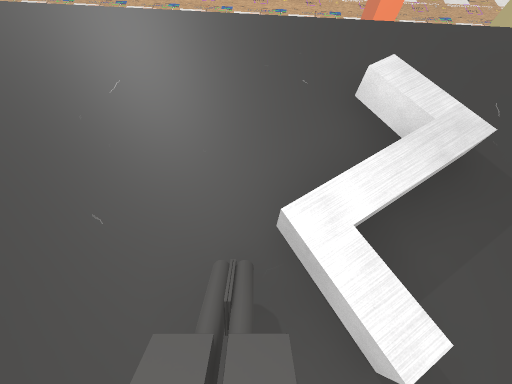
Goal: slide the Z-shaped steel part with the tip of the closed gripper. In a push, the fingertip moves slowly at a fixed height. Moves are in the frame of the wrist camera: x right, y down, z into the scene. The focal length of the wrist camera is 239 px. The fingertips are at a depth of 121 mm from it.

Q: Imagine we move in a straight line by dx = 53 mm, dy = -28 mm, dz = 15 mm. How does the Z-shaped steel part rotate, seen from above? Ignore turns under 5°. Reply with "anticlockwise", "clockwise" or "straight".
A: straight

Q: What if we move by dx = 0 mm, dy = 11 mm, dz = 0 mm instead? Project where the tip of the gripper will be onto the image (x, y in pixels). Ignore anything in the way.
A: [233, 296]
